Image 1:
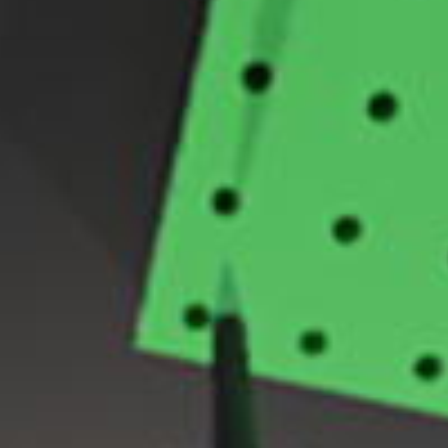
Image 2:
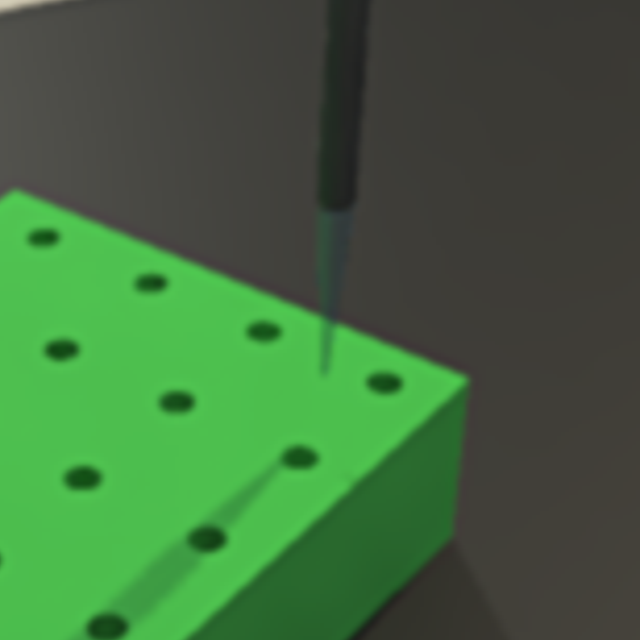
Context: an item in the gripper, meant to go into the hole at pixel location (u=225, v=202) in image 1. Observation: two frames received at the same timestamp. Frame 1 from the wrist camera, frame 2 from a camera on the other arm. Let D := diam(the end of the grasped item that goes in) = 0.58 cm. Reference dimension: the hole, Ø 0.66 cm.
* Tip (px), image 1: (226, 265)
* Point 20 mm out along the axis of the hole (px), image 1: (228, 229)
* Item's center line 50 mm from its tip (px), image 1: (231, 370)
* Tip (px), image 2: (324, 375)
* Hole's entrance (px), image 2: (299, 457)
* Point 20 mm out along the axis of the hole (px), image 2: (303, 358)
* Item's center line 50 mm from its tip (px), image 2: (342, 96)
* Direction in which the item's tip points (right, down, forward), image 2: [0.00, 0.73, 0.68]
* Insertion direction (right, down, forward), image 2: [0.02, 0.72, 0.70]
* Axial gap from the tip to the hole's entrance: 9.6 mm
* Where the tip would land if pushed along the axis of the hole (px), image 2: (322, 422)
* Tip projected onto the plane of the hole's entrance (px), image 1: (225, 251)
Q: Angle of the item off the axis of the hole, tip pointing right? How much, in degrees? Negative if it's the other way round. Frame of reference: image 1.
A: 0
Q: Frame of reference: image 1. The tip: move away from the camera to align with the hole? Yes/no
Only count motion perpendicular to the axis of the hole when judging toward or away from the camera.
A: No
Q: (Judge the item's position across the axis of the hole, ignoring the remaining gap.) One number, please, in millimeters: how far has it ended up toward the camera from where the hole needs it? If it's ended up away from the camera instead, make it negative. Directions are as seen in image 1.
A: -10.3 mm
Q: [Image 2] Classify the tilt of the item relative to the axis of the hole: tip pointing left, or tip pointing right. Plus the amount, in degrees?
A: Left, 1°
